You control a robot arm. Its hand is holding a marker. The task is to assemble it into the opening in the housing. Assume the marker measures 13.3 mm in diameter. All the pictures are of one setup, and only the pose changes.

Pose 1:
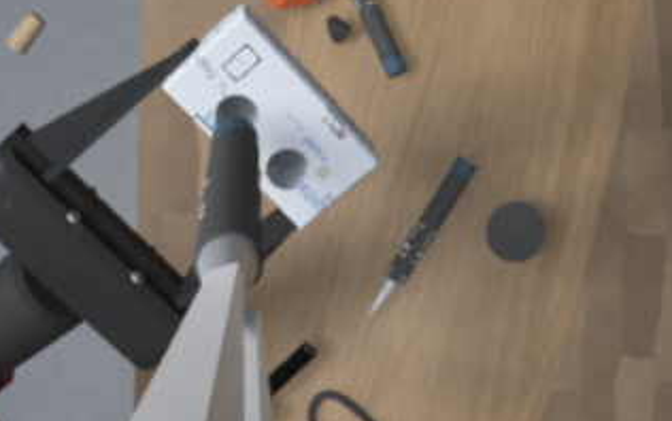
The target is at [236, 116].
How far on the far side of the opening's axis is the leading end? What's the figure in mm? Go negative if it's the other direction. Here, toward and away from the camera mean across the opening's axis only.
0.0
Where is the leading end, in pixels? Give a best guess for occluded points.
[235, 138]

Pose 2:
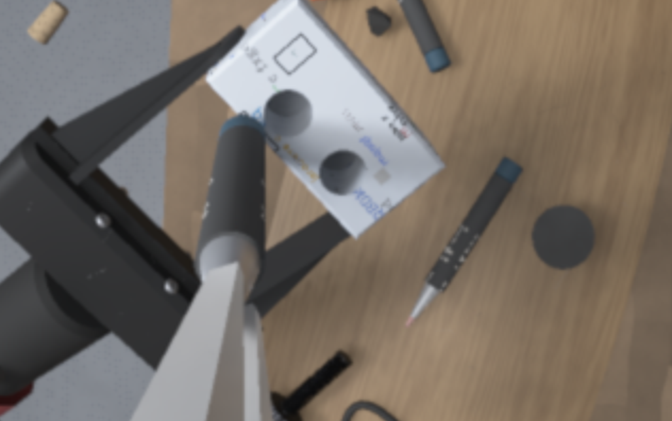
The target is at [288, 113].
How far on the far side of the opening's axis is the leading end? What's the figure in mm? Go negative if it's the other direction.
6.7
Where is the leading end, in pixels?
[242, 136]

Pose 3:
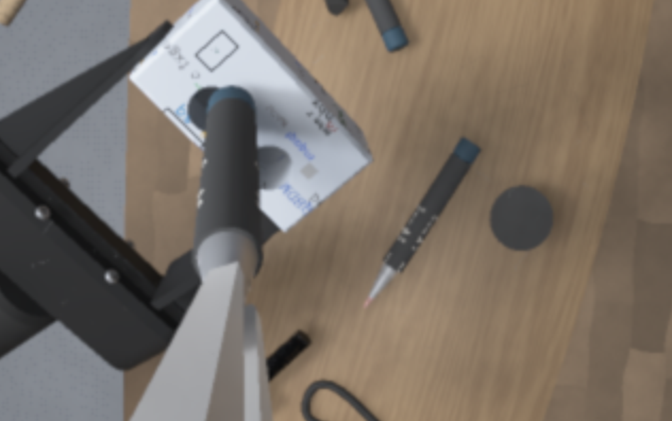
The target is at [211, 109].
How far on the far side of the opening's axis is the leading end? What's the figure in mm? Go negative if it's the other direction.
-1.8
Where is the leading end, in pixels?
[231, 106]

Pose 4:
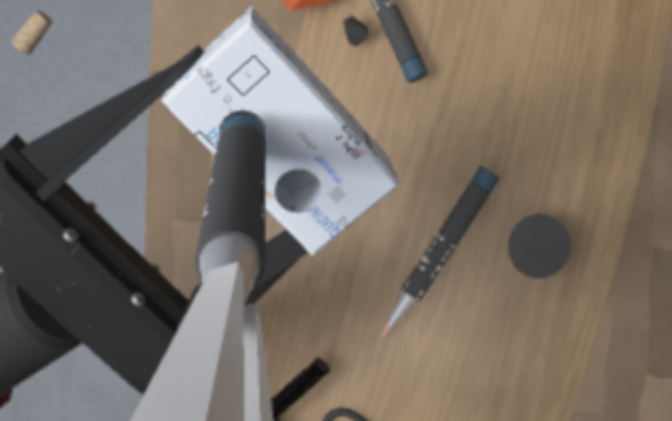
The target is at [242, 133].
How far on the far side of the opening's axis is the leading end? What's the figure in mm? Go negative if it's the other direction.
0.0
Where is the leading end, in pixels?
[242, 135]

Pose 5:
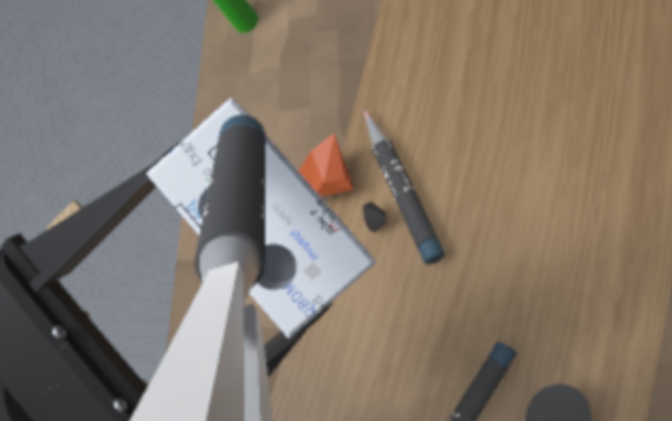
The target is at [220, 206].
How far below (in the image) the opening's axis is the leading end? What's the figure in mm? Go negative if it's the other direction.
-20.2
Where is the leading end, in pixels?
[242, 135]

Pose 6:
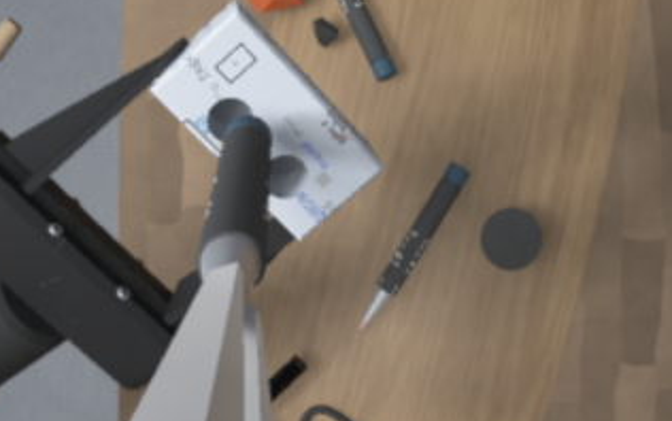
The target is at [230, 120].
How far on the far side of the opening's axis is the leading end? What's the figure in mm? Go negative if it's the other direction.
3.0
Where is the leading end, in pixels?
[248, 136]

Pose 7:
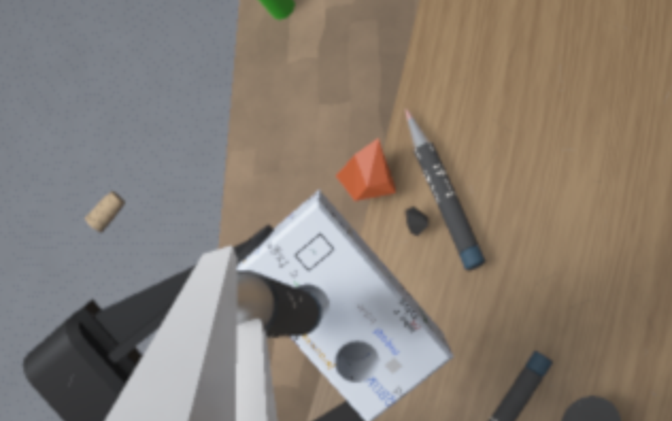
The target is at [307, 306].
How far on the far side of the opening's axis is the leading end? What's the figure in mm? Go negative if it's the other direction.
-1.3
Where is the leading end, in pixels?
[299, 313]

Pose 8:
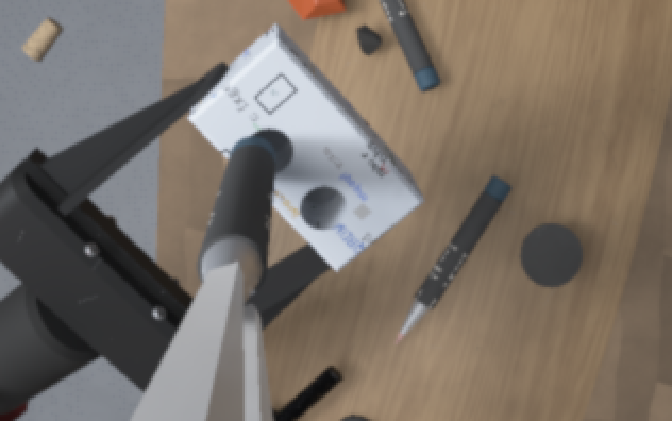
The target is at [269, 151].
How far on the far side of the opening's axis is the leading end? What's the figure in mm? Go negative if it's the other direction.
1.5
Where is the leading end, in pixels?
[253, 158]
